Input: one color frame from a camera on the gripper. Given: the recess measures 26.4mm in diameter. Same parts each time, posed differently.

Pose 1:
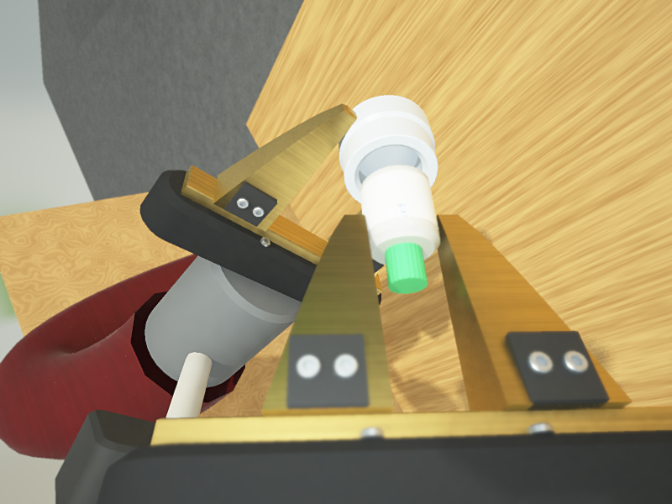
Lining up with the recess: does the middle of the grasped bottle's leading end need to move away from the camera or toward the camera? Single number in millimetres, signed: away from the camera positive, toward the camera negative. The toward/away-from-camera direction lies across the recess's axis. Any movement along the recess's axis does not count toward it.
13.9

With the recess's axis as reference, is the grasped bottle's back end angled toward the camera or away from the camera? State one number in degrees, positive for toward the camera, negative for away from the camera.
-11

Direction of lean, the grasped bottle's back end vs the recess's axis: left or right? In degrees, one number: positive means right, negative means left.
-3

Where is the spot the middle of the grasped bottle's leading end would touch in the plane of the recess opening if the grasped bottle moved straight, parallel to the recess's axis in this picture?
x=386, y=147

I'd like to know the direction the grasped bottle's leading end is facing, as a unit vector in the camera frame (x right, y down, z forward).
[-0.04, -0.87, 0.49]

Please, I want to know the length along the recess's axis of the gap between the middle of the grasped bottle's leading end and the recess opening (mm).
21.5 mm

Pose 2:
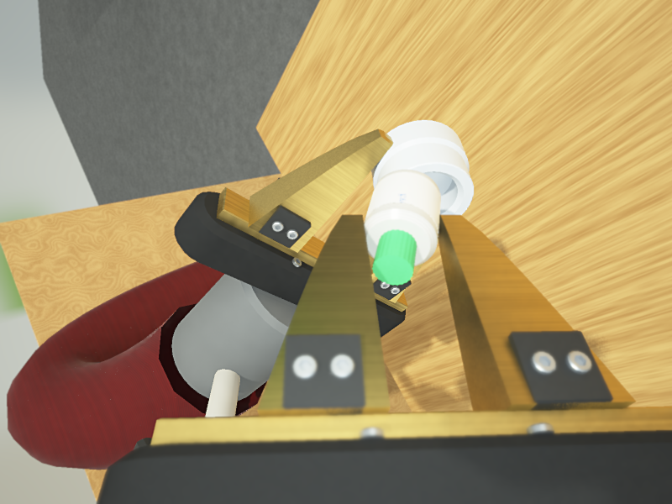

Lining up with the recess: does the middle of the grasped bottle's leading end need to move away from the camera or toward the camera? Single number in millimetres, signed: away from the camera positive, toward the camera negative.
19.3

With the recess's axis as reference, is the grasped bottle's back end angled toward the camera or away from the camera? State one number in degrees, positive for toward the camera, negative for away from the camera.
12

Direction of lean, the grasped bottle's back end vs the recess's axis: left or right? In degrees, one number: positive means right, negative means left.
-12

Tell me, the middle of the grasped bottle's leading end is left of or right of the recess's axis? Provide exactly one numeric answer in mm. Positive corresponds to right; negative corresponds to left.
-6.7

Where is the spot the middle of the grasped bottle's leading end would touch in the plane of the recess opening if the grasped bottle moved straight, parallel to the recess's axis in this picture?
x=401, y=170

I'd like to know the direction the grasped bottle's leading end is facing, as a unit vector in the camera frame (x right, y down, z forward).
[0.23, -0.65, 0.72]

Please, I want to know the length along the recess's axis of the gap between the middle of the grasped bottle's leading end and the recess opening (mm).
14.6 mm

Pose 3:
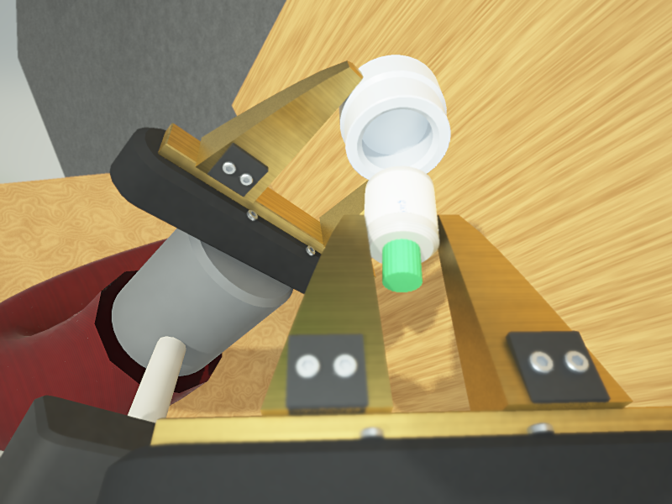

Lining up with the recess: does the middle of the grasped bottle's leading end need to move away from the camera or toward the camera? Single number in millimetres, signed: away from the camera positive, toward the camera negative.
-5.8

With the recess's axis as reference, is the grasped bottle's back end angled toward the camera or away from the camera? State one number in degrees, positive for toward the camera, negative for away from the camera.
-4

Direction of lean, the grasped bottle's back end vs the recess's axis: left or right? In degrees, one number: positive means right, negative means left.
-7

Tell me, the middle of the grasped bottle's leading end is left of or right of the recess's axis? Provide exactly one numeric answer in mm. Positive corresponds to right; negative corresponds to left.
-2.7

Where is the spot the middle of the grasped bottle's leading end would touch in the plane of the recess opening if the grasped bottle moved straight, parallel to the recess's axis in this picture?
x=393, y=158

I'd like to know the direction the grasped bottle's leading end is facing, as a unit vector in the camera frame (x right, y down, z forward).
[0.06, -0.82, 0.57]

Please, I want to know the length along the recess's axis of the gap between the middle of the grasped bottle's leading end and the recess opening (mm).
16.2 mm

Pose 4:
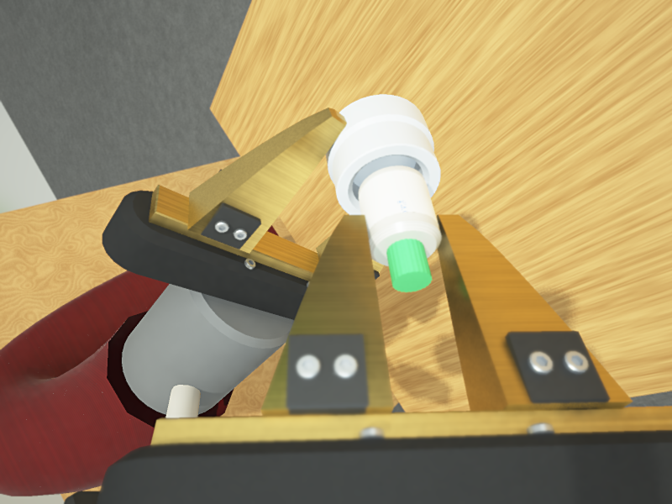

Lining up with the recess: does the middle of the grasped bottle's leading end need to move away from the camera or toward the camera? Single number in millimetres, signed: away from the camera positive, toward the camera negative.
3.0

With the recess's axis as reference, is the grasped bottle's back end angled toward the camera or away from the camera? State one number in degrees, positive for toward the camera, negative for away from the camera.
-1

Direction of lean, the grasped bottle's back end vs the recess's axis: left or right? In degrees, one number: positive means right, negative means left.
-3

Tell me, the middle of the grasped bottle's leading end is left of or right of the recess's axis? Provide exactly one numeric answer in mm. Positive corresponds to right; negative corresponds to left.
0.8

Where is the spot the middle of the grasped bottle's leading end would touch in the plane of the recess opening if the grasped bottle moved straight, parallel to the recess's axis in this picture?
x=389, y=181

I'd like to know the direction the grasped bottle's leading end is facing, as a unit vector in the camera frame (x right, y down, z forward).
[-0.08, -0.81, 0.58]

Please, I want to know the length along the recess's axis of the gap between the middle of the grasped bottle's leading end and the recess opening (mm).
3.2 mm

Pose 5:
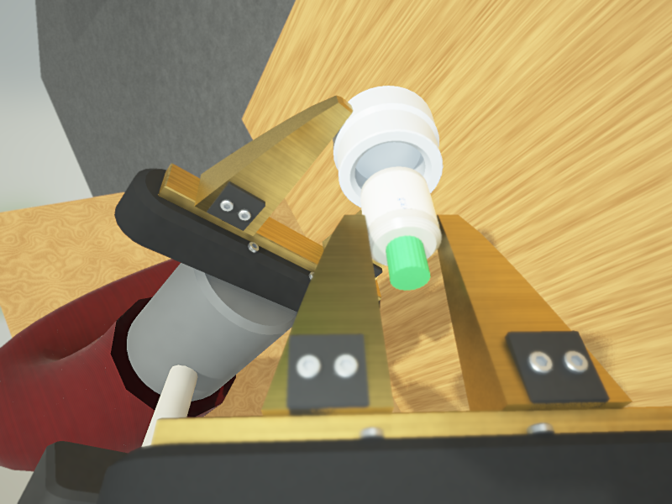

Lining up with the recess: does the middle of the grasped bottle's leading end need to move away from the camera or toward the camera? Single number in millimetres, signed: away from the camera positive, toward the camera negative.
0.0

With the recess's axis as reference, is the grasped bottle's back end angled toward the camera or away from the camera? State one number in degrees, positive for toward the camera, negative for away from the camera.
0

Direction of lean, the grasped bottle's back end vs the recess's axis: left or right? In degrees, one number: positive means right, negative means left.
0

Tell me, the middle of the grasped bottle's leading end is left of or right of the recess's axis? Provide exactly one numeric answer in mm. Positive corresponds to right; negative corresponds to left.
0.0

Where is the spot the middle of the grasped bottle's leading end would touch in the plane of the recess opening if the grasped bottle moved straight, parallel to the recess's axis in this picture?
x=390, y=175

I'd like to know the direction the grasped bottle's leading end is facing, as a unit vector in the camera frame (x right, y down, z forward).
[-0.03, -0.76, 0.65]

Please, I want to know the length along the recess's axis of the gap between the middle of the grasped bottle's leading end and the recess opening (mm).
8.2 mm

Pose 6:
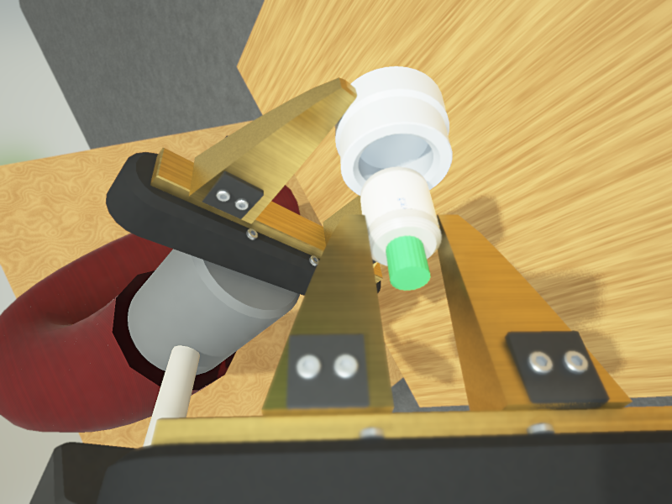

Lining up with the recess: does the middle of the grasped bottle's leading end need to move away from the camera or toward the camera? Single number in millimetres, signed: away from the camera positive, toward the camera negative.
-6.8

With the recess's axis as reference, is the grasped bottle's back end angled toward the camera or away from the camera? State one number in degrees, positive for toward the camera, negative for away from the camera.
7

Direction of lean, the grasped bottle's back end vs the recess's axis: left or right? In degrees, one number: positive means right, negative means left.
2

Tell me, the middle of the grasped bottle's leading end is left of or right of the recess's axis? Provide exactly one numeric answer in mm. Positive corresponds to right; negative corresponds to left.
-2.1

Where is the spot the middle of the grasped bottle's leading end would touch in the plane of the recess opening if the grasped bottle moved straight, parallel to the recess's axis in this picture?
x=392, y=181

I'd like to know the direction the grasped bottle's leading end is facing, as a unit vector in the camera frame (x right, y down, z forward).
[-0.03, -0.76, 0.65]

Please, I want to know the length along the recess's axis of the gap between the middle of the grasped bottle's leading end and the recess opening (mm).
4.3 mm

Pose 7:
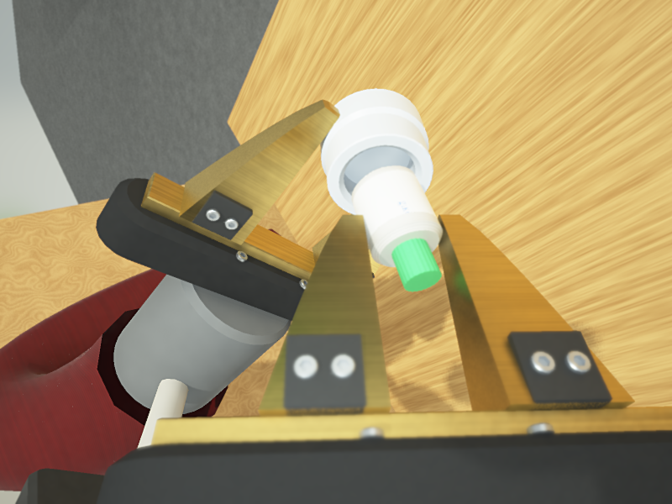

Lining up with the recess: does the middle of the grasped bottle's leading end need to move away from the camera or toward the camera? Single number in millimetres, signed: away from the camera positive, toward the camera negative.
0.8

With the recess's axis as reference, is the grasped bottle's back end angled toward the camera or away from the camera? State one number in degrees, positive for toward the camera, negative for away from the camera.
-9

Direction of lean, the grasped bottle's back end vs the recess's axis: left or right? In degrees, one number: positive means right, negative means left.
8

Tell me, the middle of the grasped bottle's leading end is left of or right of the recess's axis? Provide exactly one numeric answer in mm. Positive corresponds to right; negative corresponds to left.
0.3

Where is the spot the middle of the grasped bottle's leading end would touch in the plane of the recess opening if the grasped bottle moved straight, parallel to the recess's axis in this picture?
x=380, y=178

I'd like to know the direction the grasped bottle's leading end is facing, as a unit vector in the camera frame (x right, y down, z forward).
[-0.25, -0.81, 0.54]

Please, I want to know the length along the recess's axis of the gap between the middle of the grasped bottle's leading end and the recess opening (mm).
4.8 mm

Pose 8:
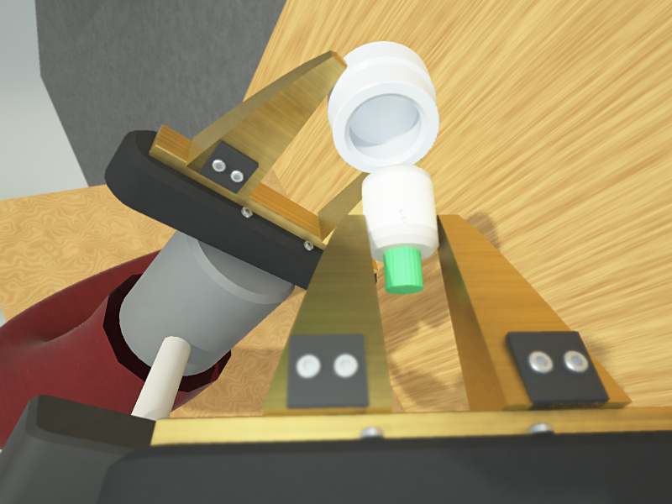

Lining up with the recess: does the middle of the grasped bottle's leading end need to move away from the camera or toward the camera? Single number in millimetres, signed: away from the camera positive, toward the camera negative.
-7.1

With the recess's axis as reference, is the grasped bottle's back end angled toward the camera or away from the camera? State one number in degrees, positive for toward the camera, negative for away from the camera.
-19

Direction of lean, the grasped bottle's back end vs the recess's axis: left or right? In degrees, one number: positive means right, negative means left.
-6

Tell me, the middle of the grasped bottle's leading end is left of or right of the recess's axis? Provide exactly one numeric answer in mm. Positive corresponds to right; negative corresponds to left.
0.3

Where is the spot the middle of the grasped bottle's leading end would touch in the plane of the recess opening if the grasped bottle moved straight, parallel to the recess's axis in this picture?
x=389, y=148

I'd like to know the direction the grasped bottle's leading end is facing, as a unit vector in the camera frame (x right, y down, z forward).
[-0.01, -0.94, 0.34]

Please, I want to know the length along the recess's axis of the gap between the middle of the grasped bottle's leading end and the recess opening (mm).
18.1 mm
